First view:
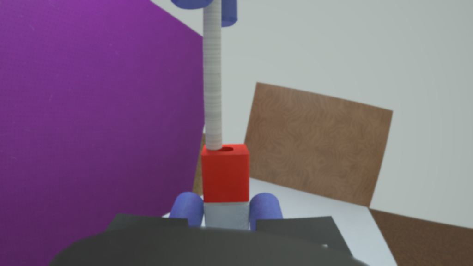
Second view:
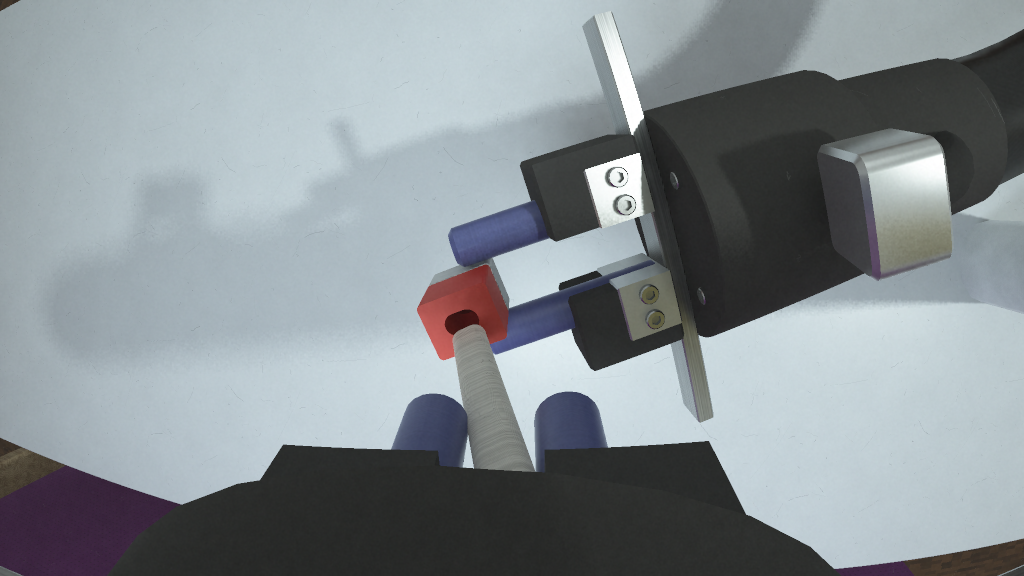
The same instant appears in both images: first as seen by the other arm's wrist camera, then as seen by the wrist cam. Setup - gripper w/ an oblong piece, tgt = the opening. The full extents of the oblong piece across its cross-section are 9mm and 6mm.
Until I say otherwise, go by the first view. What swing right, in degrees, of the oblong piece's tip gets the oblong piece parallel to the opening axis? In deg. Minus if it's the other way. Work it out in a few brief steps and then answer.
Tip at (213, 146)
30 mm back along its center line: (212, 64)
If it were straight, that would be at (212, 64)
The difference has a component of 0.3 px right
At about 2.85 px/mm, that's 0.3 / 2.85 = 0.1 mm
Its tail end leans asin(0.1 / 30) = 0° that way
So: 0
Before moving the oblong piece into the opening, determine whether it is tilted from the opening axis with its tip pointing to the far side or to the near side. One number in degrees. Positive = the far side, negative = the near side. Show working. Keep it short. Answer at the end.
If it were straight, the oblong piece would be seen about 79° from end-on
It's seen about 68° from end-on
Its tail end leans 79 - 68 = 11° to the near side, so its tip points to the far side
So: 11
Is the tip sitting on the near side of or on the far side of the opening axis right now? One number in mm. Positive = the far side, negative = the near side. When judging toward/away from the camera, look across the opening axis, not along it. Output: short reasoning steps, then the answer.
The first view: tip at (213, 146), opening at (225, 149)
The second view: tip at (469, 337), opening at (461, 322)
Let g be the gap along the axis, d the offset away from the first view's camera, and s the offset to the right in the first view
s ≈ -4.1 mm
In the first view it looks 0.9 mm out along the axis: 0.98 g + 0.2 d = 0.9
In the second view it looks 2.8 mm across the axis (right is positive): -0.78 d - 0.63 s = 2.8
Solving: g = 1.0 mm, d = -0.3 mm
So: -0.3
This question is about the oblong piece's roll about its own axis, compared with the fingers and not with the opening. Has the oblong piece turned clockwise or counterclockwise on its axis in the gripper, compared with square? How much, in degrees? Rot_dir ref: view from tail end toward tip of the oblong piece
Counterclockwise, 22 deg
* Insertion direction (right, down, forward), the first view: [0.01, 0.99, 0.14]
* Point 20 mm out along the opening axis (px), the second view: (453, 354)
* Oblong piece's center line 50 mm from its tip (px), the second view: (492, 426)
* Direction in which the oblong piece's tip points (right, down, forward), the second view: [-0.15, -0.23, 0.96]
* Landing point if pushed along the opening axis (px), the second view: (469, 335)
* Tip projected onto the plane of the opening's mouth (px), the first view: (214, 149)
